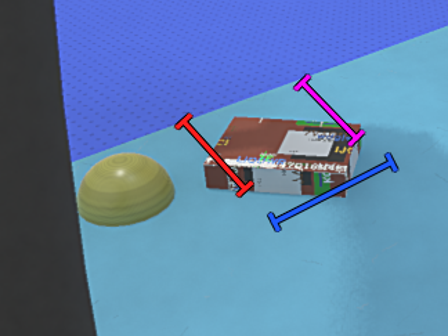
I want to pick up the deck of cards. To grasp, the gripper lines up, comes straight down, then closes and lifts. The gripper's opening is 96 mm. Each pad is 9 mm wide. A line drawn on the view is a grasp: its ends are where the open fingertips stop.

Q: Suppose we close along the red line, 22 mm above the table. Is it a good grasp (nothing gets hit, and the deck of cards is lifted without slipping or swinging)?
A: No.
